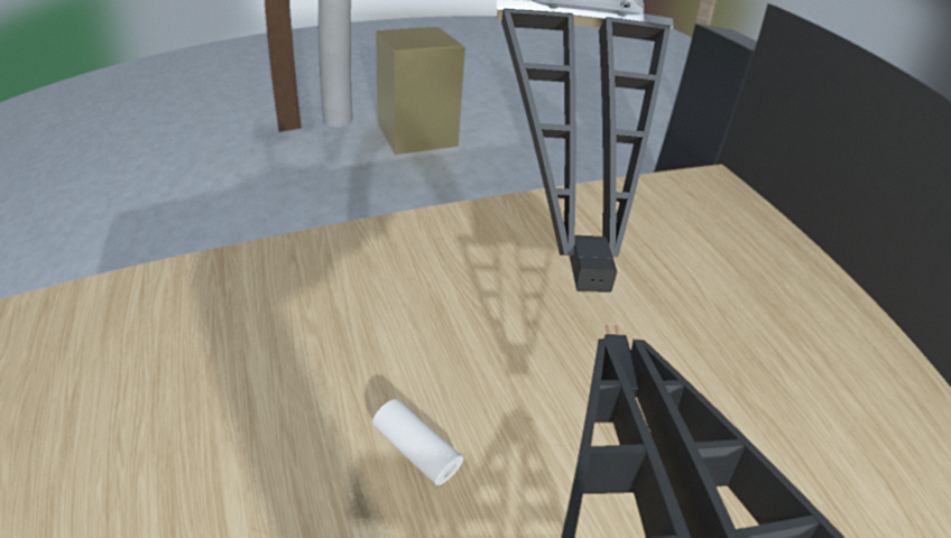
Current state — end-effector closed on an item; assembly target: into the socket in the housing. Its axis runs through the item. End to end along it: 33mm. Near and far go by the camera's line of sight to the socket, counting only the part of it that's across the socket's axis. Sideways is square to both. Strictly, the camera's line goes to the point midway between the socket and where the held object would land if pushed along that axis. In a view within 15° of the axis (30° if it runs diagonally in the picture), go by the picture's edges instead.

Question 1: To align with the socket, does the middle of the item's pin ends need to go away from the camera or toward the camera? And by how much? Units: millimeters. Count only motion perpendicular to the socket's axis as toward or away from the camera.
Away, 3.4 mm
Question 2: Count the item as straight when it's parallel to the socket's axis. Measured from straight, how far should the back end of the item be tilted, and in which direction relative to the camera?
5.2°, away from the camera
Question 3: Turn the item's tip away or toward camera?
toward
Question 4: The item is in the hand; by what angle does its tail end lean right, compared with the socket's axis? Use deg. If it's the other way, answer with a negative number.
0.0
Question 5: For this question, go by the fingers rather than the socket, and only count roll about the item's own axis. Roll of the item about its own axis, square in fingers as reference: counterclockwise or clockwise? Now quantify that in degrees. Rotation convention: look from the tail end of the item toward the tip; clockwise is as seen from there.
Unclear from this view: probably between 21.0 degrees clockwise and 12.0 degrees counterclockwise. I'd look again from closer, or from another side.
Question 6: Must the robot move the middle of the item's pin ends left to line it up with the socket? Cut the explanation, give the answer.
Yes
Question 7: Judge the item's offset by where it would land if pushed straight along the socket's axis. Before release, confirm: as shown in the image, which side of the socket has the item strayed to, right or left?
Right
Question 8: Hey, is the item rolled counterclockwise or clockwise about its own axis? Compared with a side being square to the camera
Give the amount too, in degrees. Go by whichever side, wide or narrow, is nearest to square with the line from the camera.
Unclear from this view: somewhere between 46.0 degrees clockwise and 13.0 degrees clockwise. A closer look or another angle would help.
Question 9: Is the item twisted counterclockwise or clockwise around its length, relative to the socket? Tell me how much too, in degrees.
Unclear from this view: somewhere between 17.0 degrees clockwise and 16.0 degrees counterclockwise. I'd look again from closer, or from another side.
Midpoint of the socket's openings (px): (596, 281)
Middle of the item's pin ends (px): (611, 325)
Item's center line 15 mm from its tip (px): (618, 354)
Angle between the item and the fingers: 14.3 degrees
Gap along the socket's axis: 29.5 mm
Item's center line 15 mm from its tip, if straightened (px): (618, 357)
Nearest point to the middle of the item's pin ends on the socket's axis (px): (609, 332)
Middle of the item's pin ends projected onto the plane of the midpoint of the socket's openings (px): (598, 274)
